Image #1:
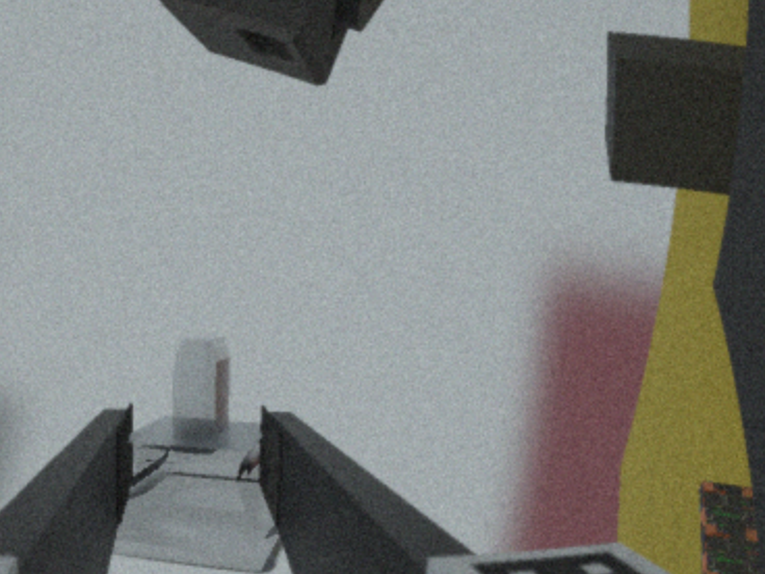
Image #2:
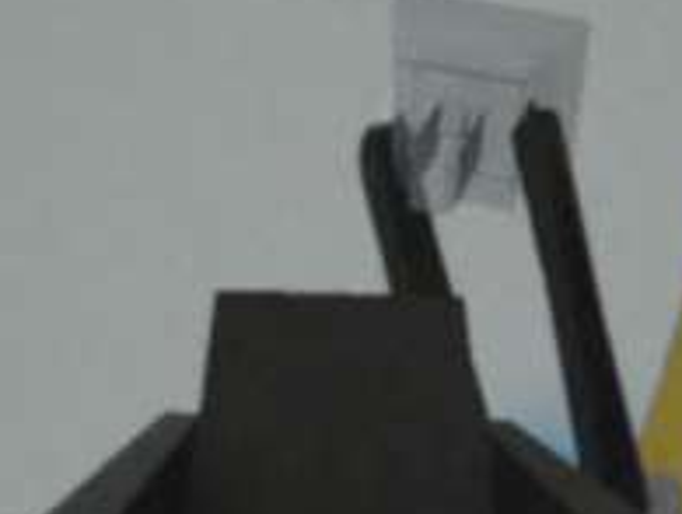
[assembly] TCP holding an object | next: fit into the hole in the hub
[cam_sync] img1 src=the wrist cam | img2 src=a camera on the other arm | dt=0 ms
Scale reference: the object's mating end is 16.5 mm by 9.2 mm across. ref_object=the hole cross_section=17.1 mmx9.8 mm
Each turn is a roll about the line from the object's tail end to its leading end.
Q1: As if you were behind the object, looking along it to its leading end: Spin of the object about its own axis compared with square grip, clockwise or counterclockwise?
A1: counterclockwise
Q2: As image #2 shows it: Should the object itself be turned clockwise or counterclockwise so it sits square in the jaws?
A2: counterclockwise
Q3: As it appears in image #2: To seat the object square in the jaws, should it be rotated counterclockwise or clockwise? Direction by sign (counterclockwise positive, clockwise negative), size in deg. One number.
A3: 17
